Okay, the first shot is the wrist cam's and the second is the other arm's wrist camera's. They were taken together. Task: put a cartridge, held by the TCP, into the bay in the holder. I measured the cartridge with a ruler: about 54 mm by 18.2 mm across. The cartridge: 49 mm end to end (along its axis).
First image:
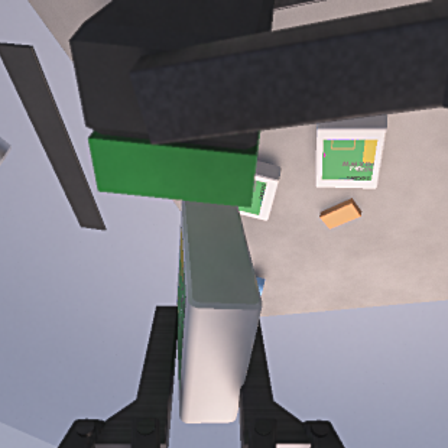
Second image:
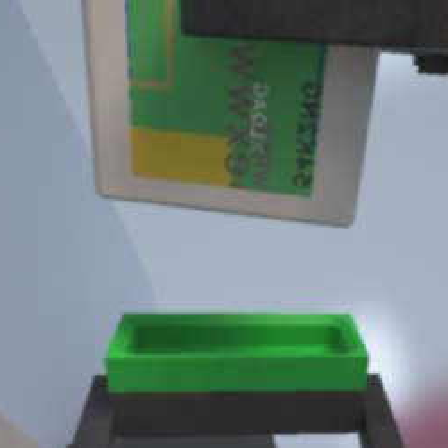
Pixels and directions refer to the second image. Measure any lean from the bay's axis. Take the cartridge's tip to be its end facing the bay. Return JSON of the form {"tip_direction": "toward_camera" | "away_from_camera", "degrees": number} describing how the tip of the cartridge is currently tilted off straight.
{"tip_direction": "toward_camera", "degrees": 4}
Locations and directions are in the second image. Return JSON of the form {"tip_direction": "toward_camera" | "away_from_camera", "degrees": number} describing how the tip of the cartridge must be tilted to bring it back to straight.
{"tip_direction": "away_from_camera", "degrees": 4}
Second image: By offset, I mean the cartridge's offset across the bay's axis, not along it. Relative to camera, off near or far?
Near
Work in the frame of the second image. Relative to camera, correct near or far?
Far
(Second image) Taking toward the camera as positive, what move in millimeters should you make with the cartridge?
-4.5 mm
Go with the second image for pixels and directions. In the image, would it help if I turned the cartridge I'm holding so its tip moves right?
Yes
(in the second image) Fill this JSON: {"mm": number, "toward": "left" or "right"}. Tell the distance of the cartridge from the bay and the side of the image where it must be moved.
{"mm": 1.6, "toward": "right"}
